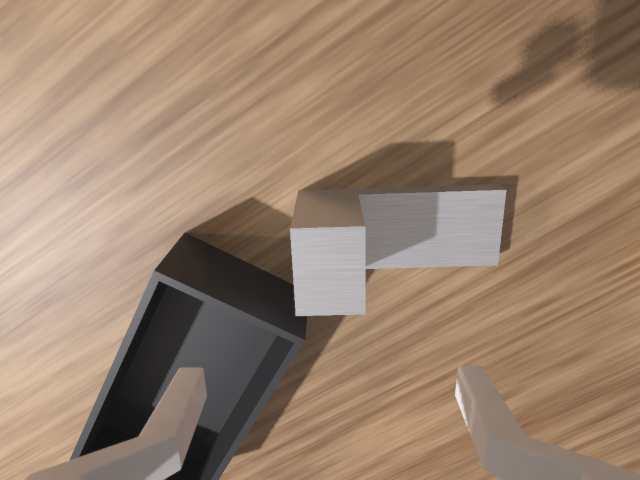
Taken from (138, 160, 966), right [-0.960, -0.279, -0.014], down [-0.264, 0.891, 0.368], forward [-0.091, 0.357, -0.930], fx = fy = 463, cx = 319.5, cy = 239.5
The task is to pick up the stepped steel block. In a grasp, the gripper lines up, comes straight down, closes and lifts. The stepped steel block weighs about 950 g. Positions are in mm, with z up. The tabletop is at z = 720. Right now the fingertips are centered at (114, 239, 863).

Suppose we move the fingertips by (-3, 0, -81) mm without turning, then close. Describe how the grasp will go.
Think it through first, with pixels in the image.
Open fingertips: (257, 263) and (414, 262)
Their height above the table: 63 mm
Way in: clear.
Between the pads: nothing. They close 3 mm short of it.
Answer: The fingers miss it, and close on air.

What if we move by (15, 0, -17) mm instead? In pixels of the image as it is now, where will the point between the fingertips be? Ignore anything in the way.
(282, 333)

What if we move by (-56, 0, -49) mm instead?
(471, 333)
